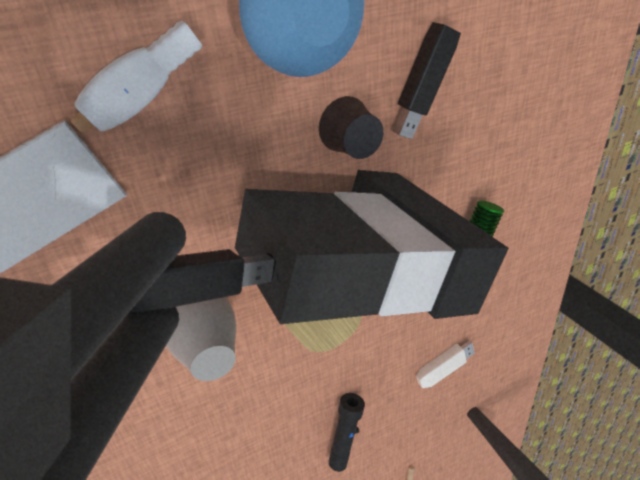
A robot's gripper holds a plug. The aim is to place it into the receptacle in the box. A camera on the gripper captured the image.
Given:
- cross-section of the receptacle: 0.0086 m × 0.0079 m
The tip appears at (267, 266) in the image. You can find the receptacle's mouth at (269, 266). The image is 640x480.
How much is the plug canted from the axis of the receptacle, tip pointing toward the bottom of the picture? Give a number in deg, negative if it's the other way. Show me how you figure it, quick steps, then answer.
Tip at (267, 266)
30 mm back along its center line: (181, 279)
If it were straight, that would be at (174, 269)
The difference has a component of 10.3 px toward the bottom of the picture
At about 3.38 px/mm, that's 10.3 / 3.38 = 3.0 mm
Its rear end leans asin(3.0 / 30) = 6° that way, so its tip points toward the top of the picture
Answer: -6

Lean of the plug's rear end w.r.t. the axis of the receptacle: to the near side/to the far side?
near side

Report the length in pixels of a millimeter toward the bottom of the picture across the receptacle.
3.0

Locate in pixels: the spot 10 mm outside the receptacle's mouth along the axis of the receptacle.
(241, 267)

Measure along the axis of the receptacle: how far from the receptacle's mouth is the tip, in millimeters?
0.9 mm

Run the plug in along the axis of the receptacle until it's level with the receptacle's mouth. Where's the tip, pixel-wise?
(269, 266)

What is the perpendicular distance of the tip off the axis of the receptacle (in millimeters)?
0.0 mm
